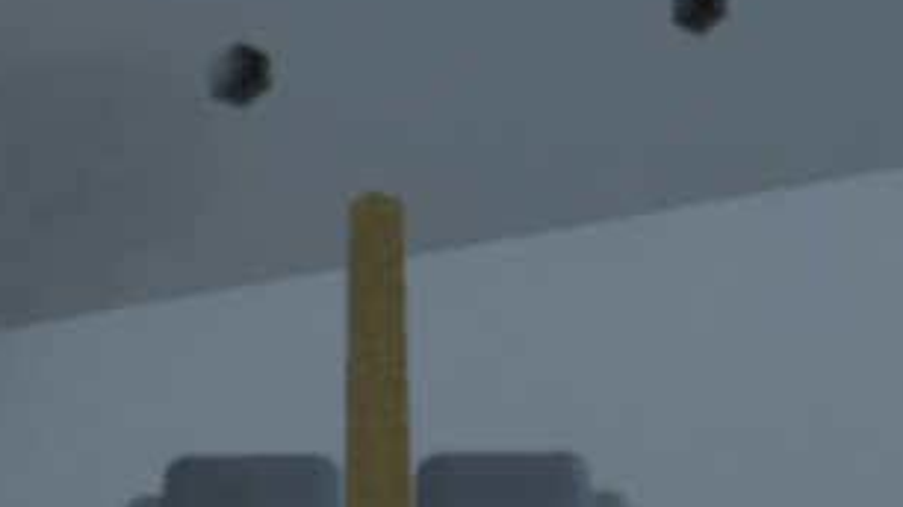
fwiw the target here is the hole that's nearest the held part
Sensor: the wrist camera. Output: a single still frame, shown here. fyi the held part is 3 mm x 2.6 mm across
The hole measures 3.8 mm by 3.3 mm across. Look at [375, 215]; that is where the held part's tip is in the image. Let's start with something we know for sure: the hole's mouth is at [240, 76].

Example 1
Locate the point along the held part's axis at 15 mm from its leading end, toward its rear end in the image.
[376, 368]

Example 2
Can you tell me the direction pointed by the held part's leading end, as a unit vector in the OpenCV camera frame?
[-0.01, -0.26, 0.97]

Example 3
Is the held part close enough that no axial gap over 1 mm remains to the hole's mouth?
no

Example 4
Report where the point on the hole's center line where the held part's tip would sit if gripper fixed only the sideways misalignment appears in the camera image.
[337, 202]

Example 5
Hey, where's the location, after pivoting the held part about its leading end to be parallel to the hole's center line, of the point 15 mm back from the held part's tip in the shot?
[485, 354]

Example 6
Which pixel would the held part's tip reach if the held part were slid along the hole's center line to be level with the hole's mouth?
[274, 88]

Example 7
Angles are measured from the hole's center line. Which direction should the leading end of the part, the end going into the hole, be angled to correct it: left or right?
left

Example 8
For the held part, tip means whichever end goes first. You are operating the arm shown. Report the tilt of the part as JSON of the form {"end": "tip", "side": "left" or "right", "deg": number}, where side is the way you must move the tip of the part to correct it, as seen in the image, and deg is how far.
{"end": "tip", "side": "left", "deg": 18}

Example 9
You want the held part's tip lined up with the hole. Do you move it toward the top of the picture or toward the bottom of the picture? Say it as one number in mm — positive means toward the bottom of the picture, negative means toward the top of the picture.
-1
